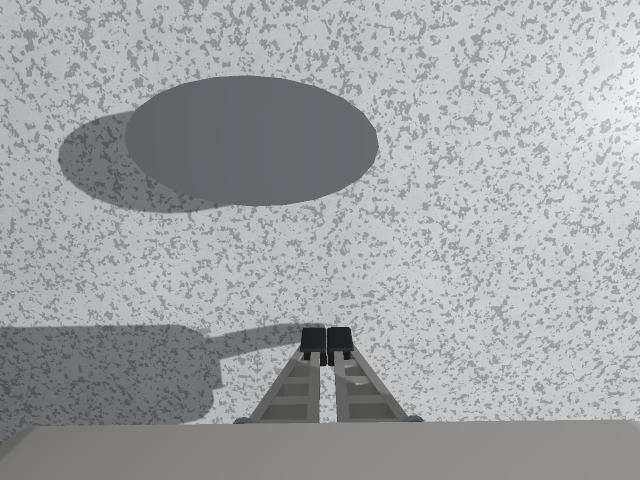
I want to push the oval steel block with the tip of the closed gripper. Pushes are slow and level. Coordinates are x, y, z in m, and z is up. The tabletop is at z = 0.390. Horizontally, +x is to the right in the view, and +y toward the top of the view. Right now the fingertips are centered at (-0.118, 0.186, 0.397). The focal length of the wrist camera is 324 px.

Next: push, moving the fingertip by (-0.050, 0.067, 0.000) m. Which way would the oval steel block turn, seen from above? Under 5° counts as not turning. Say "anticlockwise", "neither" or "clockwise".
clockwise

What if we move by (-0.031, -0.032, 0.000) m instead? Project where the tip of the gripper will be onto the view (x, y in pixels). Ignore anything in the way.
(254, 400)

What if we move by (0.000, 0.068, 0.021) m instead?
(328, 164)

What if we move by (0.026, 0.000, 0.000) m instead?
(390, 335)

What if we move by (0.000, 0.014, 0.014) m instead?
(327, 320)
